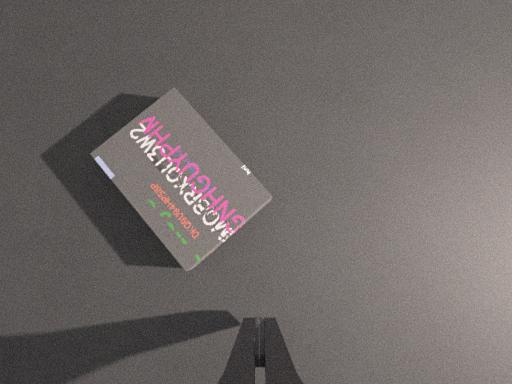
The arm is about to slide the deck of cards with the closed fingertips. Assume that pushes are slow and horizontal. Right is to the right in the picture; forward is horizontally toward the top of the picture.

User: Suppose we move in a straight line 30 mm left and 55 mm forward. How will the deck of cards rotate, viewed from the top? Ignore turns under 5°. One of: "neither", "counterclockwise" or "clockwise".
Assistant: neither
